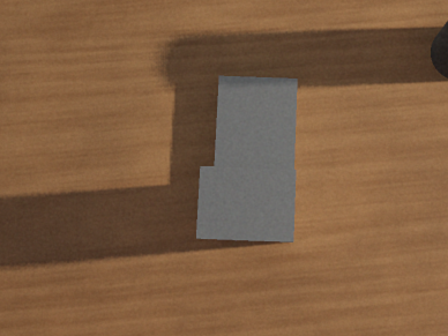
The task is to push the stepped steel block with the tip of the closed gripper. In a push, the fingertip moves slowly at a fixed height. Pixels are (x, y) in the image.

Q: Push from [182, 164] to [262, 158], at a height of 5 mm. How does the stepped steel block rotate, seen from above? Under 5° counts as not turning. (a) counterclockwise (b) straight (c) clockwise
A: c
